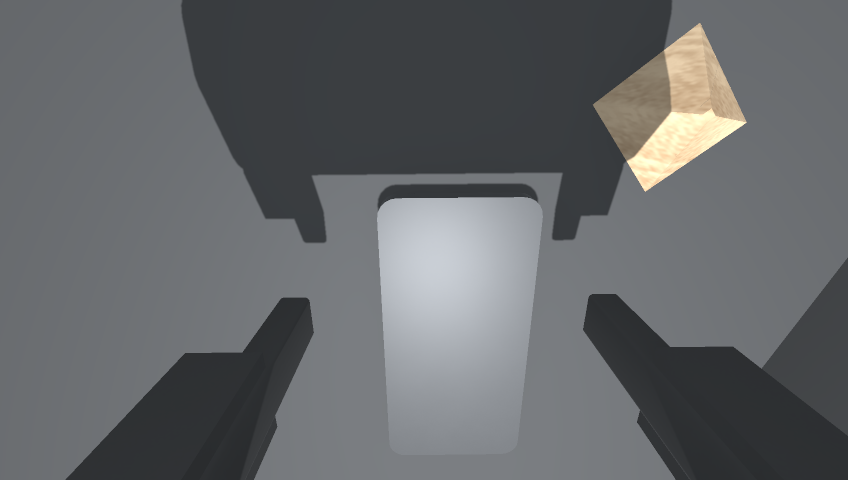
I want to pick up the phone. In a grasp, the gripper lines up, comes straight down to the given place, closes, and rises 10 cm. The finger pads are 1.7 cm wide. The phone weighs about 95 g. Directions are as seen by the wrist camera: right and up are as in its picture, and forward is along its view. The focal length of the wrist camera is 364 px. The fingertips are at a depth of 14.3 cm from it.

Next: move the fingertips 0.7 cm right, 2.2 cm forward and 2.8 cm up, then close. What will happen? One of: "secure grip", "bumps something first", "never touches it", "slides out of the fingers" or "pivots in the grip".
never touches it

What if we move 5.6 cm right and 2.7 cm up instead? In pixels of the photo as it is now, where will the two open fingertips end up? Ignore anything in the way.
(454, 245) and (725, 242)

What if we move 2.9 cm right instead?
(385, 314) and (656, 311)

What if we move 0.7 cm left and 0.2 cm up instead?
(295, 309) and (566, 305)

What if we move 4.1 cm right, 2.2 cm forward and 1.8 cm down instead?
(417, 345) and (652, 342)

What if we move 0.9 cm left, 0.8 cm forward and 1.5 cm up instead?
(297, 275) and (554, 272)

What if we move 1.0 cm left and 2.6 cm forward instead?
(308, 303) and (538, 301)

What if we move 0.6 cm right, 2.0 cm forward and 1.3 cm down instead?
(340, 334) and (579, 331)
